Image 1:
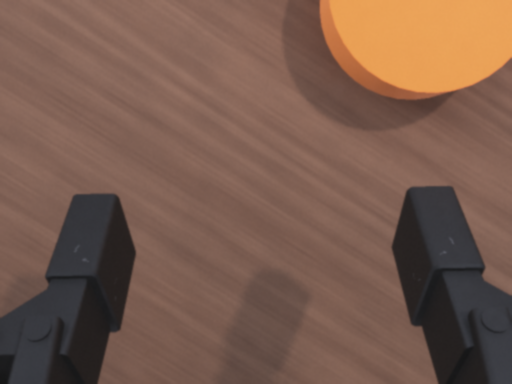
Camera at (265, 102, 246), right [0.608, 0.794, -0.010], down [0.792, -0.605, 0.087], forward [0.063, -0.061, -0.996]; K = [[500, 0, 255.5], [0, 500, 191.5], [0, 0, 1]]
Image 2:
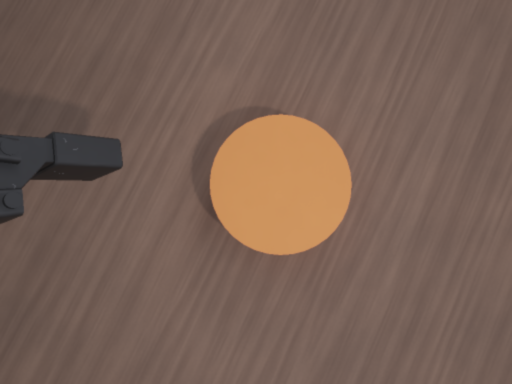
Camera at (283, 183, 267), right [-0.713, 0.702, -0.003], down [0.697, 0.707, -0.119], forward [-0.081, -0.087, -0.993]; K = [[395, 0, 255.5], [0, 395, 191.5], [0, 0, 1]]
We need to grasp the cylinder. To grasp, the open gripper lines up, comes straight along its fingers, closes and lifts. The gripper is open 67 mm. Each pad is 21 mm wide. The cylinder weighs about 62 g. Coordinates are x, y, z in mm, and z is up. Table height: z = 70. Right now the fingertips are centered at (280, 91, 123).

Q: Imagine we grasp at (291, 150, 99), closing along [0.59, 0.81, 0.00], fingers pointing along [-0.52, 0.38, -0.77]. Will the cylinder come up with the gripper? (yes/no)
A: no
